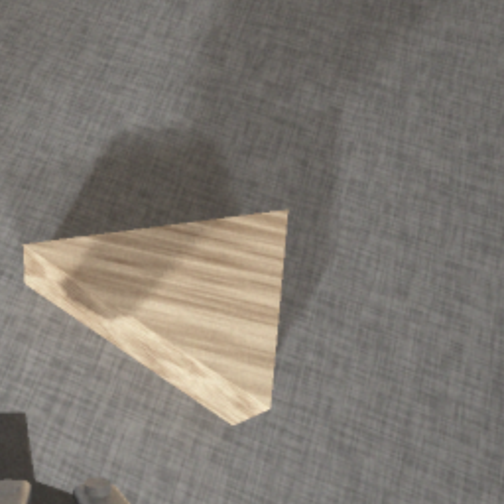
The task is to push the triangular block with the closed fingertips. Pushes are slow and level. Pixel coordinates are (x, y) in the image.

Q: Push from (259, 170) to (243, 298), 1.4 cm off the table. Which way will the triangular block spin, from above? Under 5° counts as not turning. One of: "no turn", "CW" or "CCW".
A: CW
